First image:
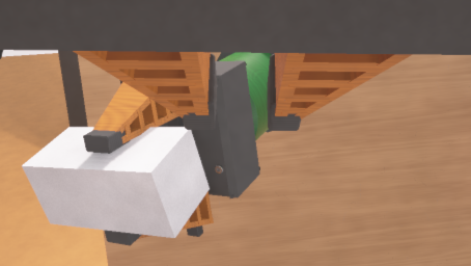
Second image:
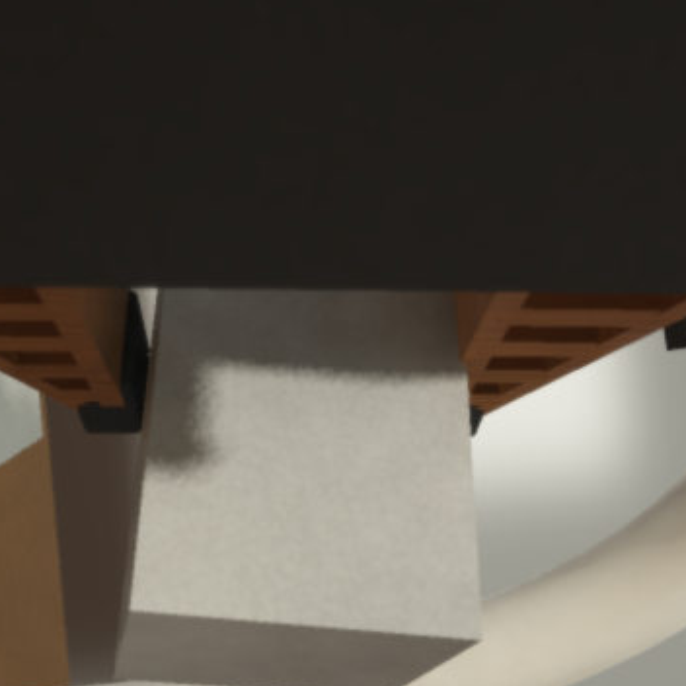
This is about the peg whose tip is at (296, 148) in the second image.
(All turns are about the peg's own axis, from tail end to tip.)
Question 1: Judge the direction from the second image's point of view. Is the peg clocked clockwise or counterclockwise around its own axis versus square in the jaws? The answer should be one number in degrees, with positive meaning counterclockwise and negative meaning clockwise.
-11

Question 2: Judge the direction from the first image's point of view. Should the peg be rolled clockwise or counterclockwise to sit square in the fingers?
clockwise

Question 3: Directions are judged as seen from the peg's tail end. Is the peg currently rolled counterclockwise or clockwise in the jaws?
clockwise
